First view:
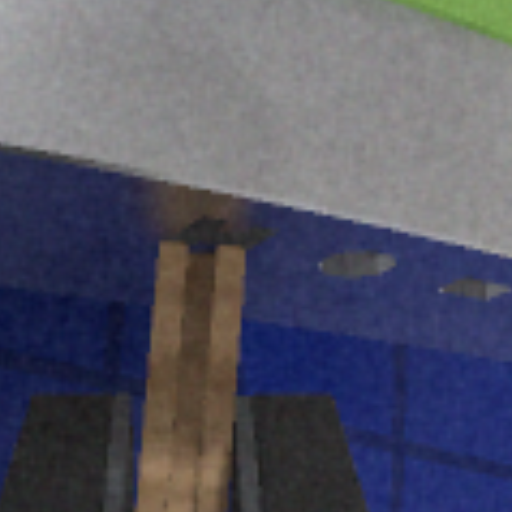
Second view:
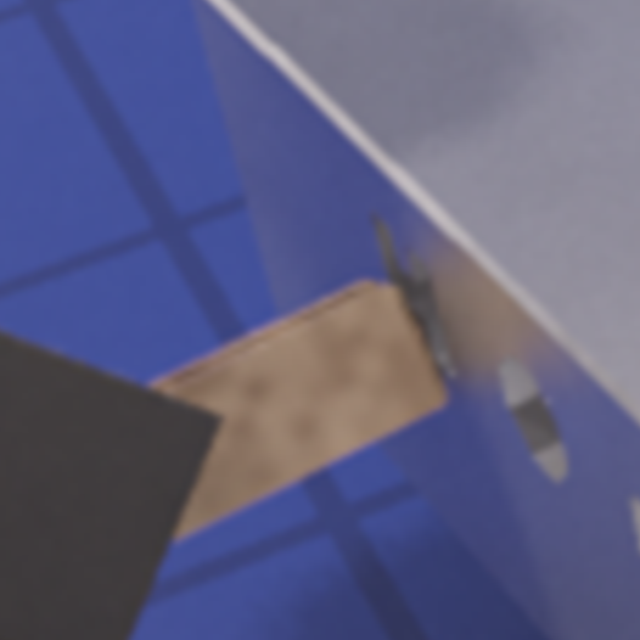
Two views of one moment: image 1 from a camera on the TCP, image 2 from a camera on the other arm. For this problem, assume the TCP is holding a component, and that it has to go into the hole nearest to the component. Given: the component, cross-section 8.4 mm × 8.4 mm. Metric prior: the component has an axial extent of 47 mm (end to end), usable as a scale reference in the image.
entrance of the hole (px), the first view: (219, 238)
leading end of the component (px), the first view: (202, 254)
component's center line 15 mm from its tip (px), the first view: (190, 399)
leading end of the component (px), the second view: (412, 337)
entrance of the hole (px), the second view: (412, 293)
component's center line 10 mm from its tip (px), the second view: (269, 407)
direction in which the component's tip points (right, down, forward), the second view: [0.85, -0.40, 0.35]
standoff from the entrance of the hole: 0.6 mm
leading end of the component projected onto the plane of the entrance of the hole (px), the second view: (421, 333)
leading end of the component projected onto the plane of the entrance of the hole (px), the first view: (202, 248)
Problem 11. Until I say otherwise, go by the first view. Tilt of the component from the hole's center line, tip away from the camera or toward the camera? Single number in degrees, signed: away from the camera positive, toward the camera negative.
-2
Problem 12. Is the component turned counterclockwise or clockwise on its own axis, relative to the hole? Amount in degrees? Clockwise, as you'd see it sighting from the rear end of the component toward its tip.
counterclockwise, 28 degrees
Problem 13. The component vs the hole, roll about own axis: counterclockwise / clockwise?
counterclockwise
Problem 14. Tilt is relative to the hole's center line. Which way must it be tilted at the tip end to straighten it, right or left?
left
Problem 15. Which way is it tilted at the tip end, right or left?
right
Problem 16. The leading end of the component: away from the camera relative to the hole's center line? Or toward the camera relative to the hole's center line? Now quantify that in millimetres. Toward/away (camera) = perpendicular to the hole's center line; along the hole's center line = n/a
away, 2.8 mm
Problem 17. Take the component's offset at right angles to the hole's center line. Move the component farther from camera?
No
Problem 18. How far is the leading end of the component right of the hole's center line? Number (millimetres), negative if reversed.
-1.7
